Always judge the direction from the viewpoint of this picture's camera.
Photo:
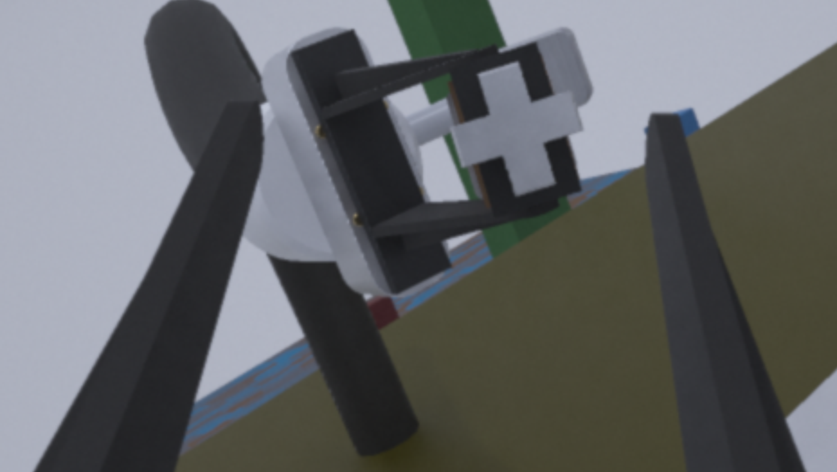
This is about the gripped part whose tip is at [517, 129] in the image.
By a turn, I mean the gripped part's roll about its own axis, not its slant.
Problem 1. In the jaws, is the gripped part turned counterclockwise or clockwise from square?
clockwise
